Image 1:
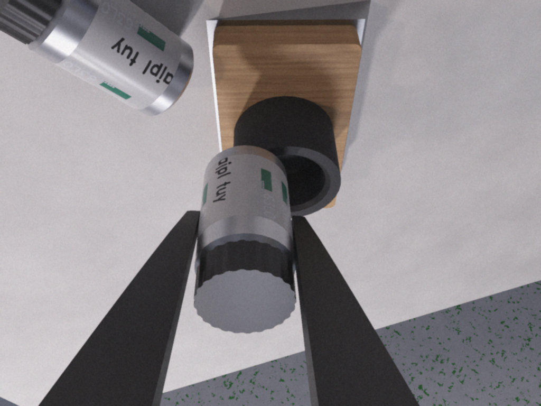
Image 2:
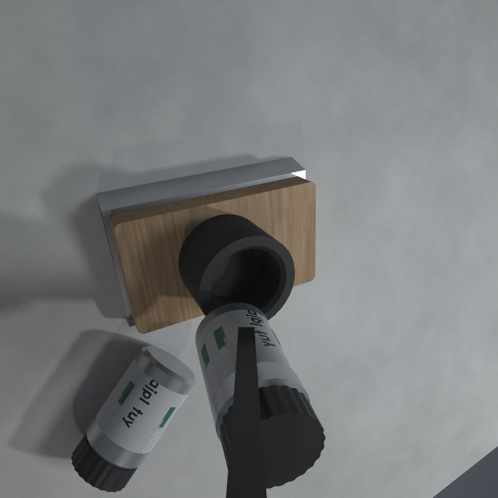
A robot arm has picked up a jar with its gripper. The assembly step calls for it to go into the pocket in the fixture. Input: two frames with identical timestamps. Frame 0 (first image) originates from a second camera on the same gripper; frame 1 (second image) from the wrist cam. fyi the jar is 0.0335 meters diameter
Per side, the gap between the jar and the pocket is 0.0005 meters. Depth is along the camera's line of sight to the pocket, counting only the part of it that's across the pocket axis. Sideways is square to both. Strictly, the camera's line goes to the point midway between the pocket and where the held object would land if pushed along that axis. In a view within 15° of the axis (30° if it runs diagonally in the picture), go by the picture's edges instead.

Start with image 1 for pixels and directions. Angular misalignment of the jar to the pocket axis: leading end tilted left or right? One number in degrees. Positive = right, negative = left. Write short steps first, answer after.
Leading end at [245, 176]
50 mm back along its center line: [245, 269]
If it were straight, that would be at [244, 284]
The difference has a component of 2.2 px right
At about 2.96 px/mm, that's 2.2 / 2.96 = 0.7 mm
Its rear end leans asin(0.7 / 50) = 1° that way, so its leading end points left
So: -1
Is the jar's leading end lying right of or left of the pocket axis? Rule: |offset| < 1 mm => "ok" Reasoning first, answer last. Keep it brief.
Leading end at [245, 176], pocket at [286, 185]
Gap along the axis ≈ 6.1 mm
Pushed straight in, it lands at [245, 165]
Its miss has a component of 40.2 px left
Scale that way ≈ 2.34 px/mm
Offset = 40.2 / 2.34 = 17.2 mm
So: left
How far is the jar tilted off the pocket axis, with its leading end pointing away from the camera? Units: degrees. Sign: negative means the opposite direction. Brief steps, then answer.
If it were straight, the jar would be seen about 48° from end-on
It's seen about 38° from end-on
Its rear end leans 48 - 38 = 10° toward the camera, so its leading end points away from the camera
So: 10
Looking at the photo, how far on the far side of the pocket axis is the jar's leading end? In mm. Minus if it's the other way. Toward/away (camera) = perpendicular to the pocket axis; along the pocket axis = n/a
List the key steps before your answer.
Image 1: leading end at [245, 176], pocket at [286, 185]
Image 2: leading end at [231, 332], pocket at [249, 285]
Let g be the gap along the axis, d the offset away from image 1's camera, and s the offset to the right in image 1
s ≈ -17.2 mm
In image 1 it looks -4.6 mm out along the axis: 0.75 g + 0.65 d + 0.03 s = -4.6
In image 2 it looks -20.3 mm across the axis (right is positive): 0.85 d + 0.53 s = -20.3
Solving: g = 6.0 mm, d = -13.2 mm
So: -13.2
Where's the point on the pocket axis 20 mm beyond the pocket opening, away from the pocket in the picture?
[288, 222]
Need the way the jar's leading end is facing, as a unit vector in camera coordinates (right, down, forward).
[-0.04, -0.65, 0.76]
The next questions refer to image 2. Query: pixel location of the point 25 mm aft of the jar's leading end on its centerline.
[245, 369]
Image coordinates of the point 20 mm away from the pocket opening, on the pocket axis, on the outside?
[270, 306]
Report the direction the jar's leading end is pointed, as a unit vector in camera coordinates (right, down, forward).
[-0.25, -0.40, 0.88]
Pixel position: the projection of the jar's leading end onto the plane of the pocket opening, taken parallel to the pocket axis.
[226, 325]
